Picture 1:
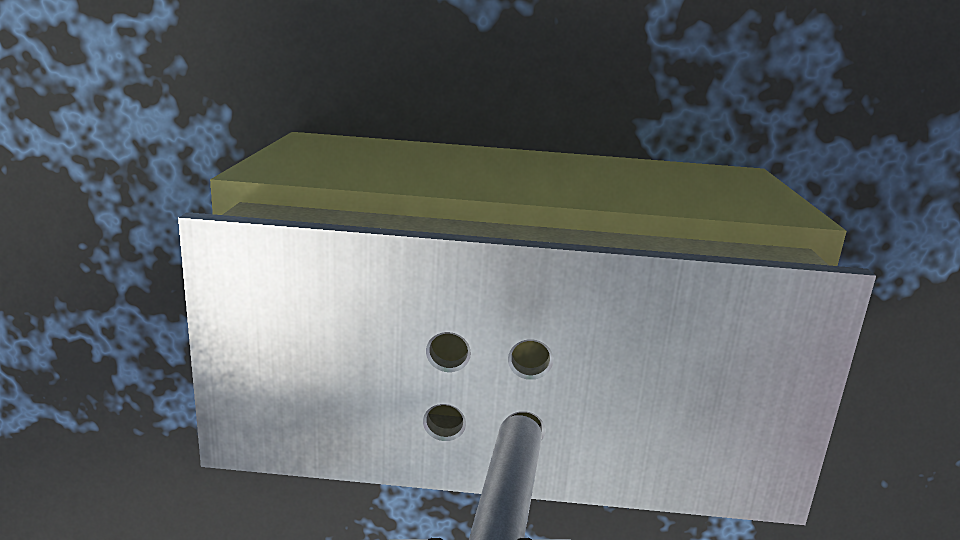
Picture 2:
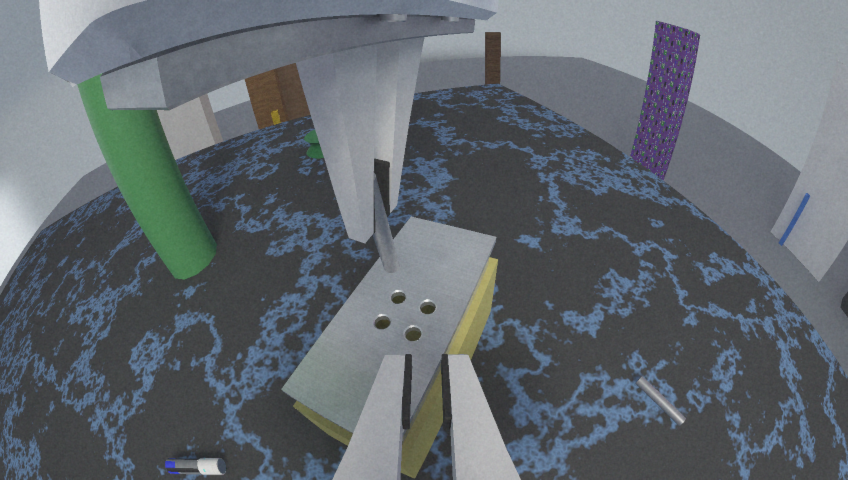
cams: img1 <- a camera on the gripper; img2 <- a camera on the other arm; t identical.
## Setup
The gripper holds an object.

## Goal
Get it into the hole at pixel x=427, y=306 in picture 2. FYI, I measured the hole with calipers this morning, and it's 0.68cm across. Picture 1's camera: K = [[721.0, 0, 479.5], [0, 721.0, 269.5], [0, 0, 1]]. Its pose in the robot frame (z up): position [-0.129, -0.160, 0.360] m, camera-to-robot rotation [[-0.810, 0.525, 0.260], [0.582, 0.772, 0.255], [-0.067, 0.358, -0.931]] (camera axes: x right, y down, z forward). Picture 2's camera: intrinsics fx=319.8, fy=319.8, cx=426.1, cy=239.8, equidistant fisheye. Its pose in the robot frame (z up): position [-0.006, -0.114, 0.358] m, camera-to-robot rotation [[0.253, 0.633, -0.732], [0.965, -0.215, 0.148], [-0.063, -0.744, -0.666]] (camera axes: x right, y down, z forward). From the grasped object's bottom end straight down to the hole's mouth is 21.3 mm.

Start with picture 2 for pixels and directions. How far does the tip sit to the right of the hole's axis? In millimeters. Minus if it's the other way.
-11.9
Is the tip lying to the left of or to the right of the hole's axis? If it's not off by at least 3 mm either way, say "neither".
Left
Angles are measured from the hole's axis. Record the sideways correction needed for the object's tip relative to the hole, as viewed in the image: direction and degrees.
Left, 3°
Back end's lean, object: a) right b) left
b
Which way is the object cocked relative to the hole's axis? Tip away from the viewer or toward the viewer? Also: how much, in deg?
Away, 6 degrees
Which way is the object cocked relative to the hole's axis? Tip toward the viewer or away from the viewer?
Away
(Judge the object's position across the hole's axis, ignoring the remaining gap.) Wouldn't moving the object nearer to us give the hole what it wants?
Yes
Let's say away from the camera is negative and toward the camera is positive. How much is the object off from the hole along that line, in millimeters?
-6.2 mm
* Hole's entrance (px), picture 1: (523, 430)
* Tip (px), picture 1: (520, 434)
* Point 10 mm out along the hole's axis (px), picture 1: (522, 463)
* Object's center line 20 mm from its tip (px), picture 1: (499, 526)
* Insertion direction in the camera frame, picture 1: [0.07, -0.36, 0.93]
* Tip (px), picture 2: (391, 266)
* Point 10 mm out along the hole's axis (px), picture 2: (426, 292)
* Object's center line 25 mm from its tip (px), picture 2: (377, 220)
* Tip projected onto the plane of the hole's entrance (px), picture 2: (398, 299)
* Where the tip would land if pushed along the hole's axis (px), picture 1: (522, 364)
